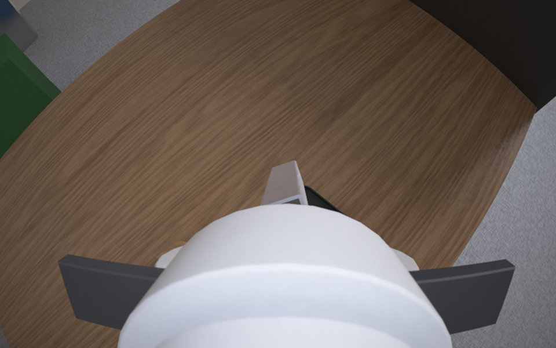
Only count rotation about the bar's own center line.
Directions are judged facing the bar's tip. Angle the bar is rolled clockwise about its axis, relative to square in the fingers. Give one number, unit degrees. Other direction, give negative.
19
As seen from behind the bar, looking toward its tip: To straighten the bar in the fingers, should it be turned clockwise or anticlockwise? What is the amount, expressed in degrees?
19° clockwise
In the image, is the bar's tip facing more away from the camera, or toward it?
Away
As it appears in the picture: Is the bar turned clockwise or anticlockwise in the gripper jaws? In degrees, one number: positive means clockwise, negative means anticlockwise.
-19
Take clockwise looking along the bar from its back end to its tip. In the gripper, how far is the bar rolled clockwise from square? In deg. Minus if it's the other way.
-19
